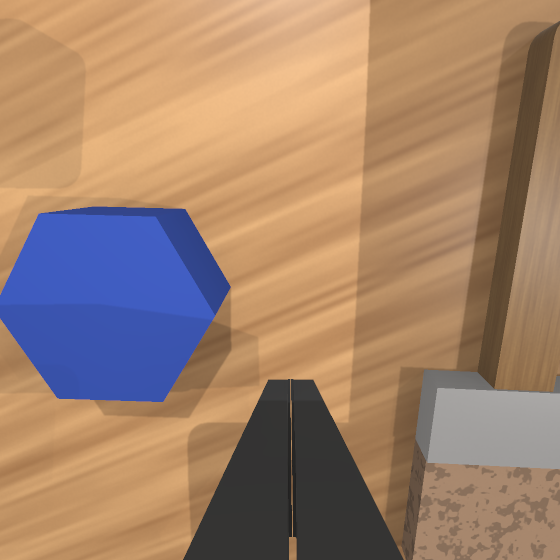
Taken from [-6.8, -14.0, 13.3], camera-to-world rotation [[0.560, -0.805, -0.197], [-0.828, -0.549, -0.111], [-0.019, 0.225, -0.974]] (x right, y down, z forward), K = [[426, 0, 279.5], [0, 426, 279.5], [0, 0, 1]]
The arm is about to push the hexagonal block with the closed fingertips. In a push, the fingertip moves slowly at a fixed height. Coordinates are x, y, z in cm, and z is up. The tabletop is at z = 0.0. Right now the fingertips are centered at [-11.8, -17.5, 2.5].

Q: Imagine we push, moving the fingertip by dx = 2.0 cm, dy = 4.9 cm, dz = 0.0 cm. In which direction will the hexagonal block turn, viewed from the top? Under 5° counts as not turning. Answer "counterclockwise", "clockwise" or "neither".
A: counterclockwise

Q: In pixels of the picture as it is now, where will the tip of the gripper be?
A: [175, 249]

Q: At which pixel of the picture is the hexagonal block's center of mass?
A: [126, 296]
